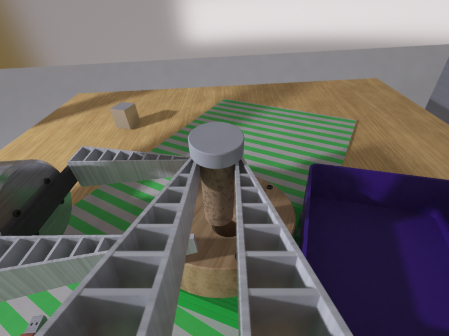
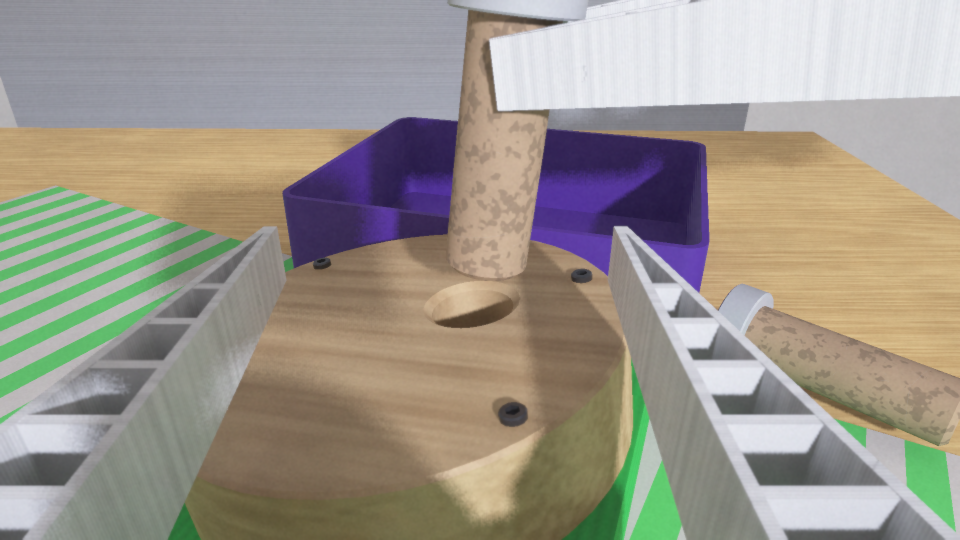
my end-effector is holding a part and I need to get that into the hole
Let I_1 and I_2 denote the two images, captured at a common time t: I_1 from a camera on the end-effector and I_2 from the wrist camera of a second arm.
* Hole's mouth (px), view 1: (228, 224)
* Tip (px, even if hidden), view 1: (219, 215)
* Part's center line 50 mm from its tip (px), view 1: (217, 165)
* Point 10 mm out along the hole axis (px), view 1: (228, 214)
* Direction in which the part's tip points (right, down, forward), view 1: [-0.01, 0.73, 0.68]
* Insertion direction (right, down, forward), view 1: [0.00, 0.87, 0.49]
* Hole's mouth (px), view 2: (471, 302)
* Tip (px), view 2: (485, 266)
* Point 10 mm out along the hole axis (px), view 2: (466, 270)
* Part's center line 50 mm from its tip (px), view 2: (509, 63)
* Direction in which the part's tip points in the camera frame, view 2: [-0.11, 0.90, 0.41]
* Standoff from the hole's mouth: 13.8 mm
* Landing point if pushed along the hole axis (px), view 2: (491, 313)
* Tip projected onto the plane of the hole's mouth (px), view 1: (219, 229)
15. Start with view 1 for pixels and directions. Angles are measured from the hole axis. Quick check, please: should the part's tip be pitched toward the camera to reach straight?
Yes
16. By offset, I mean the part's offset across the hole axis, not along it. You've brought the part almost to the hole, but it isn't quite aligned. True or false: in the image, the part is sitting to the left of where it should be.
True
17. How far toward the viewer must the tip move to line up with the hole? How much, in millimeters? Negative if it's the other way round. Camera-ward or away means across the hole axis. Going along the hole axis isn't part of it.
-5.3
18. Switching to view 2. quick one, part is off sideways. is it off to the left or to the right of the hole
to the right
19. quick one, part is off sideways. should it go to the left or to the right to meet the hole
to the left
